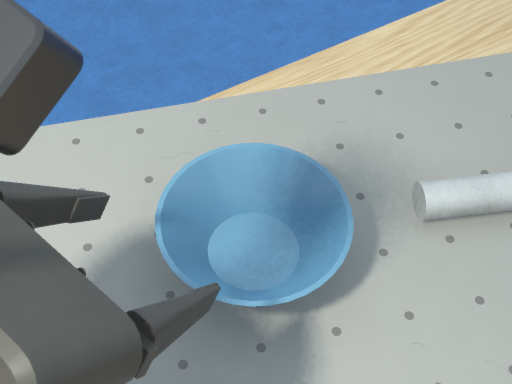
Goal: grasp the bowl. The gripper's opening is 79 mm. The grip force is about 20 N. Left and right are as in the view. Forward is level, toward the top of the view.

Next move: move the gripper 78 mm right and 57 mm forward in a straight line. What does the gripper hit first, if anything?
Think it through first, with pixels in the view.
Path of the gripper's tip: [155, 249] to [300, 165]
Height above the table: 97 mm to 97 mm
Nothing is in the way.
Answer: Nothing
